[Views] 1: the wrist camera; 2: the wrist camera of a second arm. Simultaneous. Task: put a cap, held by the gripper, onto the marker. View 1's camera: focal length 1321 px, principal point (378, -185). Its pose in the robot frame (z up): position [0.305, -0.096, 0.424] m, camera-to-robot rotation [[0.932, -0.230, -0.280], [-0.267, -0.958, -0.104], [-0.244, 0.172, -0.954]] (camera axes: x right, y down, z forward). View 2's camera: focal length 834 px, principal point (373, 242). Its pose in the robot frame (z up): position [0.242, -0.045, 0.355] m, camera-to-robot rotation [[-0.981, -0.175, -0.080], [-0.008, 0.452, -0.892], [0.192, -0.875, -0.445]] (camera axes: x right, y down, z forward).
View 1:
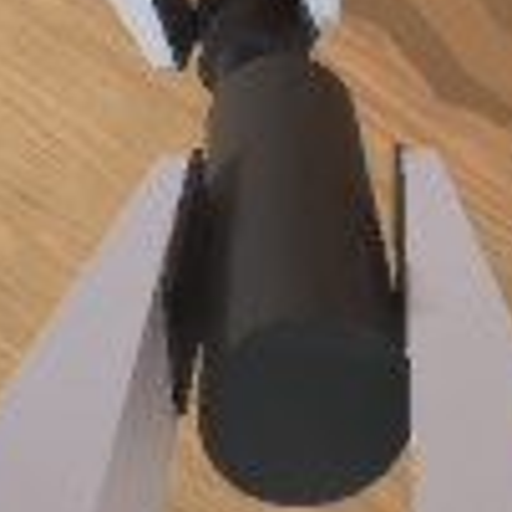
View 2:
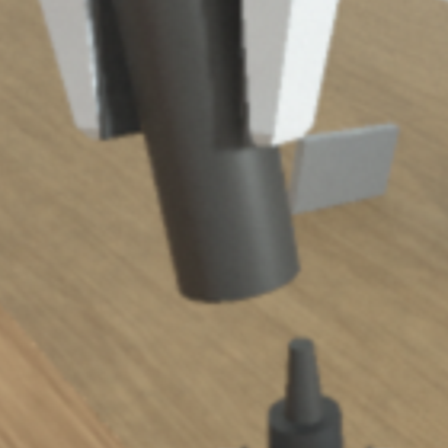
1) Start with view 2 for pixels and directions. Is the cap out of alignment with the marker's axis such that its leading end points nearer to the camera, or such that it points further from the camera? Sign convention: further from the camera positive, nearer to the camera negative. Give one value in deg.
-5
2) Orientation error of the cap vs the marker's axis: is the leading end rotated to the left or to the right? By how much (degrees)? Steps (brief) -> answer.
Leading end at (240, 279)
30 mm back along its center line: (192, 40)
If it were straight, that would be at (222, 39)
The difference has a component of 31.5 px to the left
At about 8.85 px/mm, that's 31.5 / 8.85 = 3.6 mm
Its tail end leans asin(3.6 / 30) = 7° that way, so its leading end points to the right
So: 7 deg right
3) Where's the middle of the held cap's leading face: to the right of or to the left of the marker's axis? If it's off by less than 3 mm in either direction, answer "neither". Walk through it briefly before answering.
Leading end at (240, 279), marker at (301, 343)
Gap along the axis ≈ 9.3 mm
Pushed straight on, it lands at (245, 343)
Its miss has a component of 56.0 px to the left
Scale that way ≈ 7.67 px/mm
Offset = 56.0 / 7.67 = 7.3 mm
So: Left
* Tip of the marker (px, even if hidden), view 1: (227, 104)
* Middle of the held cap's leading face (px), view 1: (281, 122)
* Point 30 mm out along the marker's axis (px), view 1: (178, 243)
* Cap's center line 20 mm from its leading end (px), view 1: (291, 224)
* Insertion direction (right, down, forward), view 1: [0.03, -0.20, 0.98]
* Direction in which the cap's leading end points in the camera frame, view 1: [-0.11, -0.23, 0.97]
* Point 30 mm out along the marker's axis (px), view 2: (291, 119)
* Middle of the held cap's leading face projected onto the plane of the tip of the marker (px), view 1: (290, 87)
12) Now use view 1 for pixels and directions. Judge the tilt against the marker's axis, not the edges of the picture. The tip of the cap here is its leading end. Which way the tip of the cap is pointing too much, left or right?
It points too much to the left.
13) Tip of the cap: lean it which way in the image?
Right
